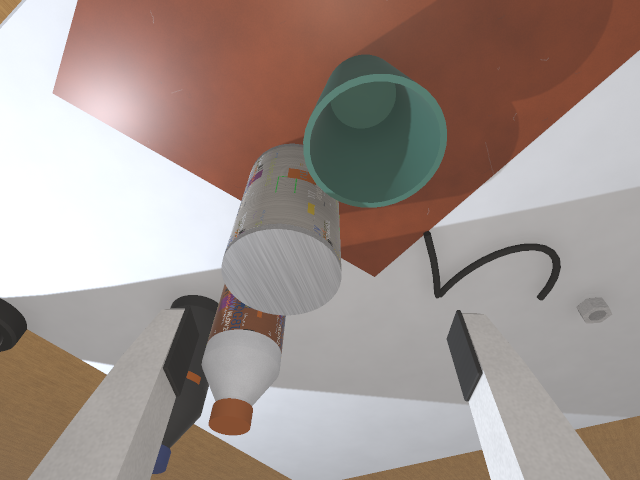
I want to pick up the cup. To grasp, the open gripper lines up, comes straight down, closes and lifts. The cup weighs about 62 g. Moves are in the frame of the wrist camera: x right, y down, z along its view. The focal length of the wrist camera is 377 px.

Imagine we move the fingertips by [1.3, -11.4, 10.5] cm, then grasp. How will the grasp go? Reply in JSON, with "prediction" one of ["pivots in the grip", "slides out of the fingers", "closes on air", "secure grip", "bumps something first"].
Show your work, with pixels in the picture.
Open fingertips: [279, 81] and [410, 82]
Their height above the table: 5.4 cm
Way in: a finger hits the cup at [425, 90].
Answer: {"prediction": "bumps something first"}

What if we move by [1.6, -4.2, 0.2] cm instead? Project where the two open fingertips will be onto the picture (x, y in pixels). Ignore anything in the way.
[250, 178] and [502, 181]

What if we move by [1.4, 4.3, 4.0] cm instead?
[264, 406] and [451, 409]

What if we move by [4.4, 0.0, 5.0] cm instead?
[339, 295] and [515, 298]

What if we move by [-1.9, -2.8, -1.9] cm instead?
[89, 221] and [397, 225]

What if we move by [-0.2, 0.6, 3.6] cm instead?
[219, 317] and [412, 320]

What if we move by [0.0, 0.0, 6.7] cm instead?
[242, 290] and [400, 292]

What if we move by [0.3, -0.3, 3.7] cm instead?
[235, 292] and [427, 294]

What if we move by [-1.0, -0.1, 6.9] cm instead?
[223, 286] and [379, 288]
